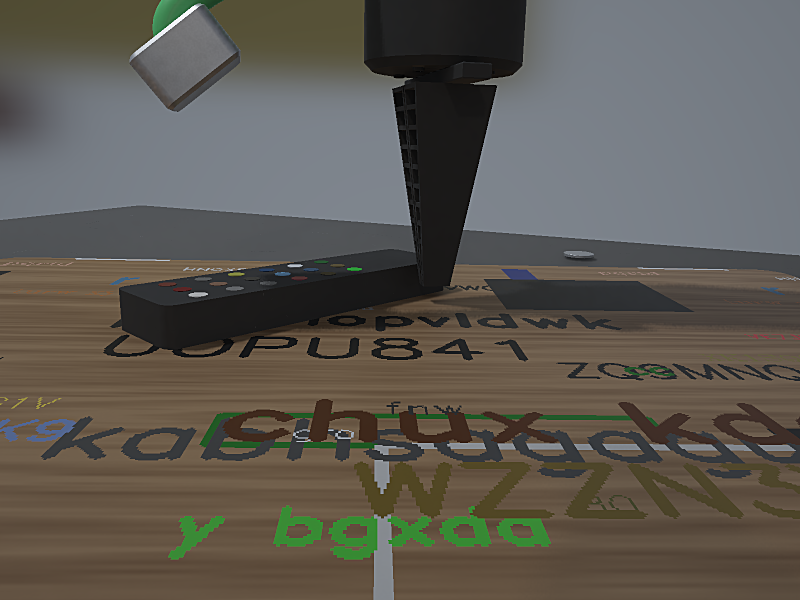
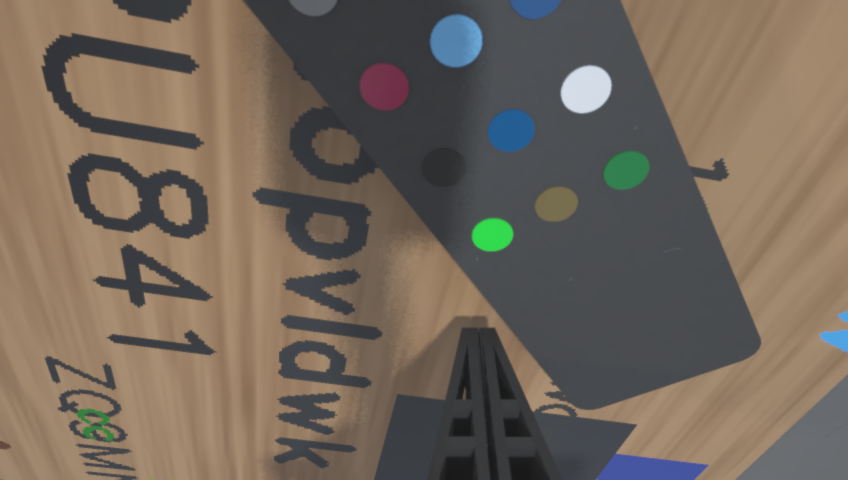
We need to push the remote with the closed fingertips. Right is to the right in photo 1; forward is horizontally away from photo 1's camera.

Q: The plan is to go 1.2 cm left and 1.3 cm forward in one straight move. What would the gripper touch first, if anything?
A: The remote
